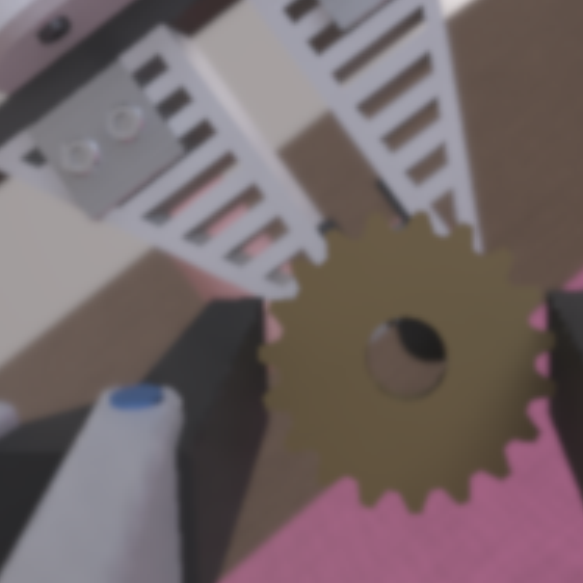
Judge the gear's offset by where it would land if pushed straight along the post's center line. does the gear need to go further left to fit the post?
no

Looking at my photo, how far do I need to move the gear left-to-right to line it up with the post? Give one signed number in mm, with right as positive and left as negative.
+3 mm

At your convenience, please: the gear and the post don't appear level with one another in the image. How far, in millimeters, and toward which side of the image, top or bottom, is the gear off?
Toward the bottom, 2 mm

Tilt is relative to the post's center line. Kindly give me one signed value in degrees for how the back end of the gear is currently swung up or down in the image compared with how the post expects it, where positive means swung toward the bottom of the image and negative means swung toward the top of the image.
-8°

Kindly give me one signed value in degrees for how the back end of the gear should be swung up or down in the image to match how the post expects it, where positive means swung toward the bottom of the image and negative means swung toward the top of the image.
+8°
